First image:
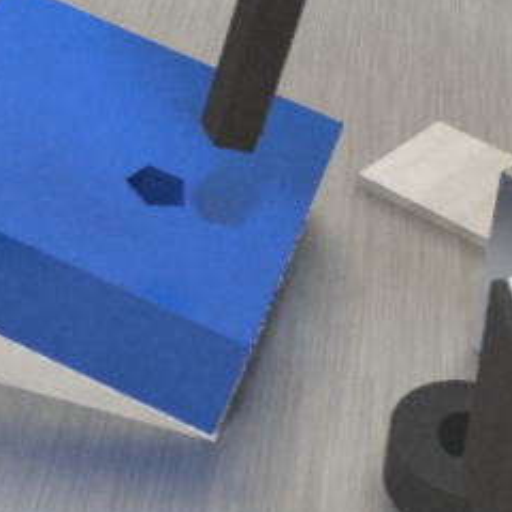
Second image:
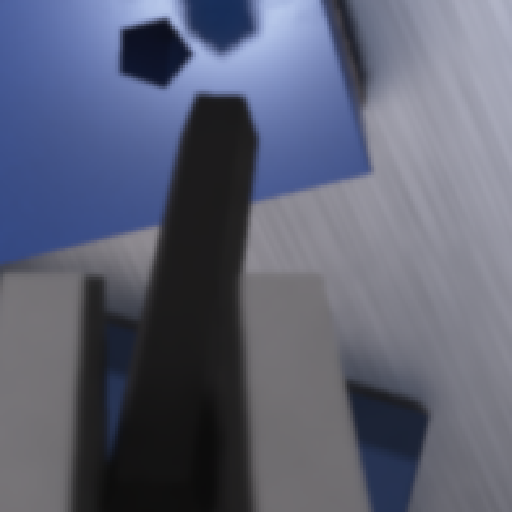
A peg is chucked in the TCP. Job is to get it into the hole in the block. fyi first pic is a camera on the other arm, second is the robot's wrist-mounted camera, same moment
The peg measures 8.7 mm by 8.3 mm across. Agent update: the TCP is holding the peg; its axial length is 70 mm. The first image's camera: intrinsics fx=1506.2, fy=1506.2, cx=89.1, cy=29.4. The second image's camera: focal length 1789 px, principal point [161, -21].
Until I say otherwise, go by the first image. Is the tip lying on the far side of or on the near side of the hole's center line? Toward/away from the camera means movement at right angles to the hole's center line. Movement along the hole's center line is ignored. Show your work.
The first image: tip at [231, 135], hole at [158, 187]
The second image: tip at [220, 124], hole at [153, 52]
Let g be the gap along the axis, d the offset away from the first image's camera, and s the offset to the right in the first image
s ≈ 6.9 mm
In the first image it looks 10.0 mm out along the axis: 0.79 g + 0.61 d - 0.01 s = 10.0
In the second image it looks 6.9 mm out along the axis: 0.39 g - 0.81 d - 0.43 s = 6.9
Solving: g = 16.1 mm, d = -4.4 mm
Final answer: Near side
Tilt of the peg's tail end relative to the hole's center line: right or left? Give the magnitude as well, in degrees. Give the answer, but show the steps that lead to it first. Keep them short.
Tip at [231, 135]
20 mm back along its center line: [271, 10]
If it were straight, that would be at [277, 15]
The difference has a component of 8.0 px left
At about 7.85 px/mm, that's 8.0 / 7.85 = 1.0 mm
Its tail end leans asin(1.0 / 20) = 3° that way, so its tip points right
Final answer: 3° left
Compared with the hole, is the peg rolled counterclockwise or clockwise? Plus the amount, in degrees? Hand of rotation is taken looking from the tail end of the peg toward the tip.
17° clockwise
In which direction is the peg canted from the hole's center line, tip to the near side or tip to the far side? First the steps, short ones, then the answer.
Tip at [231, 135]
20 mm back along its center line: [271, 10]
If it were straight, that would be at [277, 15]
The difference has a component of 2.7 px to the far side
At about 3.93 px/mm, that's 2.7 / 3.93 = 0.7 mm
Its tail end leans asin(0.7 / 20) = 2° that way, so its tip points to the near side
Final answer: Near side
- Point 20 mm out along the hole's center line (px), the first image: [197, 78]
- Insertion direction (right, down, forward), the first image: [-0.25, 0.80, 0.55]
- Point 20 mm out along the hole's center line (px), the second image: [144, 124]
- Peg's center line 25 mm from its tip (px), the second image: [201, 230]
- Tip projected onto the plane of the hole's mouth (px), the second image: [221, 65]
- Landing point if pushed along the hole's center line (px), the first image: [197, 222]
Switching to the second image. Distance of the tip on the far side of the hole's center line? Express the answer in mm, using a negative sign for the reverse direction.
1.1
